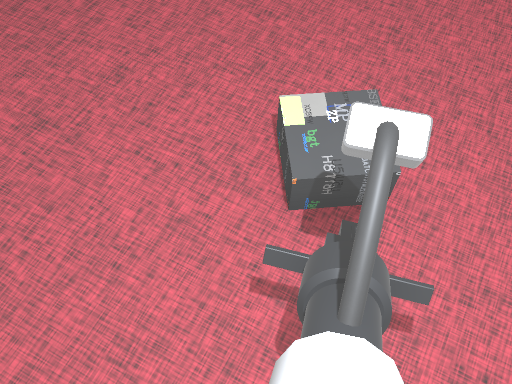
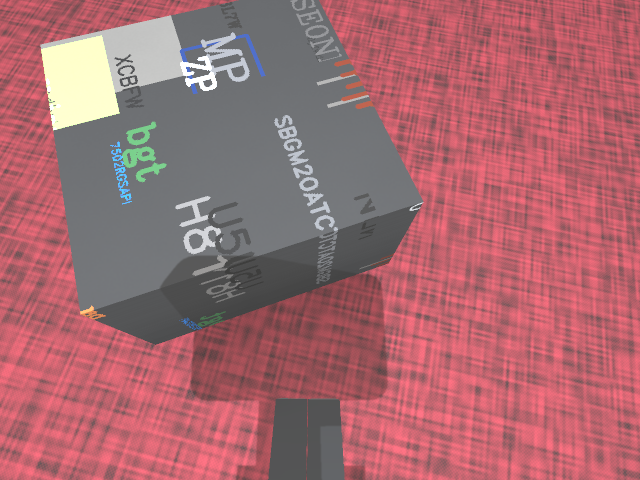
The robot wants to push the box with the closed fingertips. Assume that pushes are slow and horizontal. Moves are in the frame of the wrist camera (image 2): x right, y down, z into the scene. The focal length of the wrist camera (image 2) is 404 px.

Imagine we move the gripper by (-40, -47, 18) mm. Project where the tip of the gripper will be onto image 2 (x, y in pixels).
(189, 251)

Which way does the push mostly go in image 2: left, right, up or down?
up

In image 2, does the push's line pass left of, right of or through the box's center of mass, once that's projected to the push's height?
Left of it

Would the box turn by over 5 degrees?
Yes.

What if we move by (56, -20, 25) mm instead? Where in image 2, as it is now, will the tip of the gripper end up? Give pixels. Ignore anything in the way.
(472, 329)

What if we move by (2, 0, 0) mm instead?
(314, 419)

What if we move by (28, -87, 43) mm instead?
(382, 149)

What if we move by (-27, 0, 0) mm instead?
(213, 419)
